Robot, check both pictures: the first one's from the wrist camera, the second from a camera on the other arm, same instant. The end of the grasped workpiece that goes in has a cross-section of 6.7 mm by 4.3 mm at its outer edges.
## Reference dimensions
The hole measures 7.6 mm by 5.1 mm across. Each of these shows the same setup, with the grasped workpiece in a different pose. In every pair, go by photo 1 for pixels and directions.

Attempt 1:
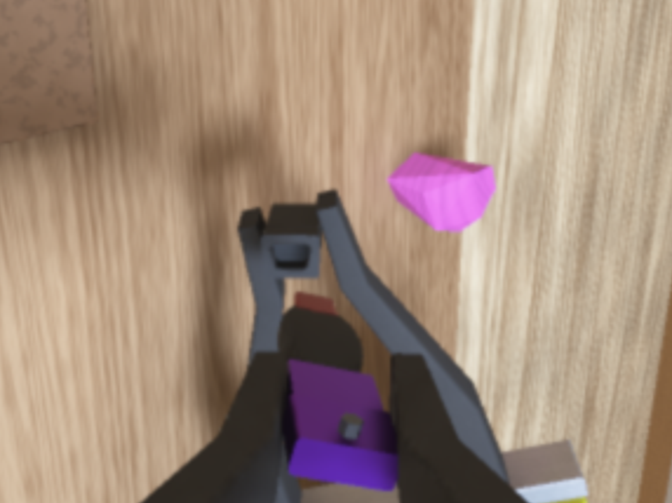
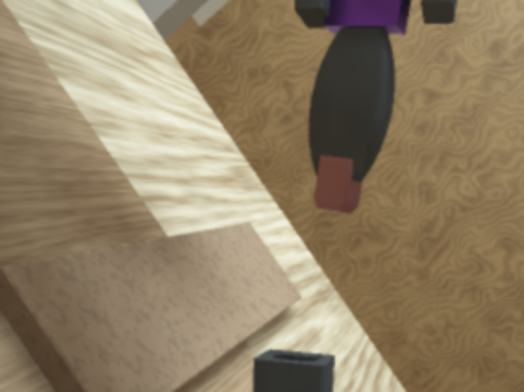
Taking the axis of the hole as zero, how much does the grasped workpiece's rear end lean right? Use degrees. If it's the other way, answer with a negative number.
7
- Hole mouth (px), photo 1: (290, 257)
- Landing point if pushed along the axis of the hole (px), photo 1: (315, 257)

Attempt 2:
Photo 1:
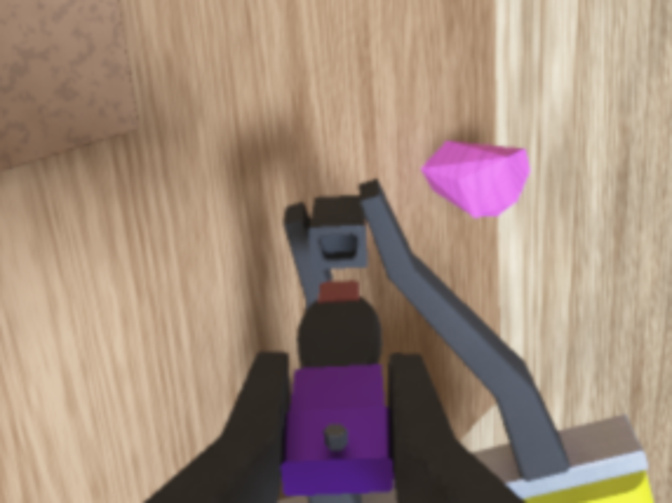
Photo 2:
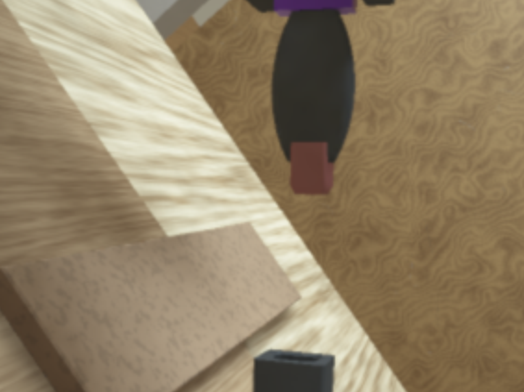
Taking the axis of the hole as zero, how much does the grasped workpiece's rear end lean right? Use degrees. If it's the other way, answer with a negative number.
1
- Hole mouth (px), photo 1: (338, 247)
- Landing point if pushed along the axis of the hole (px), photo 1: (342, 241)
